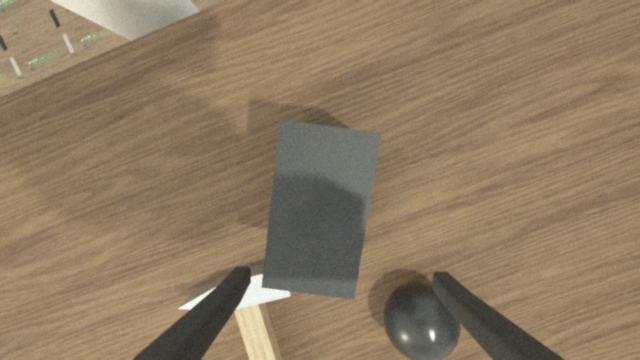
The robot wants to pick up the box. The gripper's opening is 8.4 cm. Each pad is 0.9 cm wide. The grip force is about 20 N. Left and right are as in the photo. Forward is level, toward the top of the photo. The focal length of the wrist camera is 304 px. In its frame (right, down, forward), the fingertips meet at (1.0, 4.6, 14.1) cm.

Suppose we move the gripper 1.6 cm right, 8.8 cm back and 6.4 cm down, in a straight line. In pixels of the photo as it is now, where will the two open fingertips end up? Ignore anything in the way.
(298, 352) and (415, 355)

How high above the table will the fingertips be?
4.2 cm

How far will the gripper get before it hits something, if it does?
About 8.9 cm

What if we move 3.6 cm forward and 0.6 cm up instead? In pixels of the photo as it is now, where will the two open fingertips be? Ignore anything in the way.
(245, 202) and (441, 207)

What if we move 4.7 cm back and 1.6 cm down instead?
(260, 344) and (417, 349)

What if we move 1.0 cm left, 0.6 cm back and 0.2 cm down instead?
(230, 285) and (407, 290)

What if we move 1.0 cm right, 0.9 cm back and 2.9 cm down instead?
(280, 268) and (430, 272)

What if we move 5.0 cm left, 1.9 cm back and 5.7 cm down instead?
(196, 264) and (324, 267)

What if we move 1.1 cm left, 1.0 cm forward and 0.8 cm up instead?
(220, 261) and (415, 267)

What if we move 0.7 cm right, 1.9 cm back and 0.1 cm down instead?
(267, 312) and (444, 317)

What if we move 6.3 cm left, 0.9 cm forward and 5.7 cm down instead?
(174, 223) and (303, 226)
